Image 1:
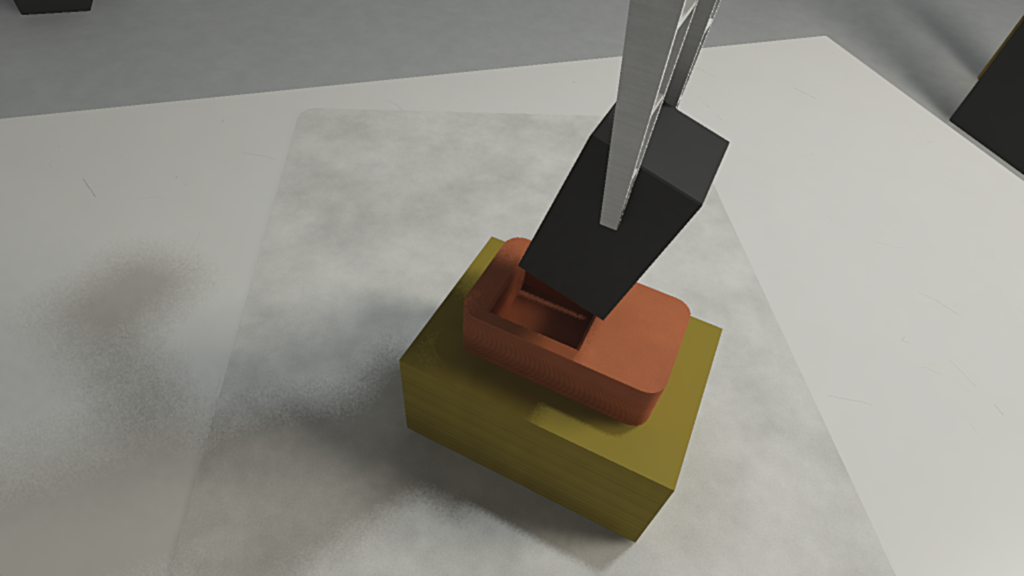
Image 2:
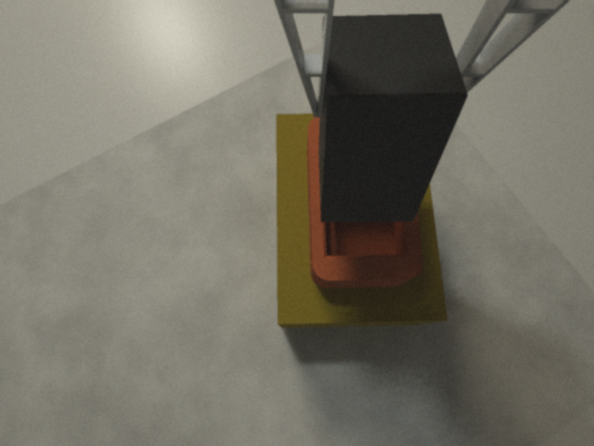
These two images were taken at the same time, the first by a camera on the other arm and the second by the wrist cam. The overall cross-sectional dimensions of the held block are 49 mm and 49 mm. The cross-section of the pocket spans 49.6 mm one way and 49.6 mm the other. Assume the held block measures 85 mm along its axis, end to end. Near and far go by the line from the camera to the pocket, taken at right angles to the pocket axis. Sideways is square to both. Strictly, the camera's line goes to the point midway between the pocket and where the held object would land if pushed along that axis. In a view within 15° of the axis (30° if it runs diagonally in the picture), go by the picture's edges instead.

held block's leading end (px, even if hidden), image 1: (578, 262)
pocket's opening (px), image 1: (551, 296)
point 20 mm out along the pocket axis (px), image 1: (556, 271)
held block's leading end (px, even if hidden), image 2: (362, 185)
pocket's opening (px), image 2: (364, 215)
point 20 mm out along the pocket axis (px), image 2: (370, 205)
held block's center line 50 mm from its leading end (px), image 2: (375, 119)
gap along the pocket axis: 27 mm
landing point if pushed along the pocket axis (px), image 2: (356, 201)
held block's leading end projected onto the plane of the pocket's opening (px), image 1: (570, 296)
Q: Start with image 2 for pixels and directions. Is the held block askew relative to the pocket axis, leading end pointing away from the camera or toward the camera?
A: toward
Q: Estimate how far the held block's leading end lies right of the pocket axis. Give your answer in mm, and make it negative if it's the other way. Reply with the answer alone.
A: -9
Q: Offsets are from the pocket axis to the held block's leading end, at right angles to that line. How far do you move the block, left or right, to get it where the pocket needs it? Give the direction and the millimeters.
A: 9 mm right
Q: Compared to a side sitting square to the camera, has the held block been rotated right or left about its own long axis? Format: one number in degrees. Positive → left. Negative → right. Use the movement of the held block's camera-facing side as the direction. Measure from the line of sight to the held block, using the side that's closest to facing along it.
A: -14
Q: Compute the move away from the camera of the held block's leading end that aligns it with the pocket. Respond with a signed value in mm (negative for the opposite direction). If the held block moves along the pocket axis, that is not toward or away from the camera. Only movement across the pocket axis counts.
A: -6
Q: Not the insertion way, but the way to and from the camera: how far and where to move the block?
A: 6 mm closer to the camera
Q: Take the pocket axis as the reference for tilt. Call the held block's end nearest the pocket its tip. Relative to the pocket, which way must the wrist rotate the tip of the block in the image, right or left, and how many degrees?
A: Left, 8 degrees
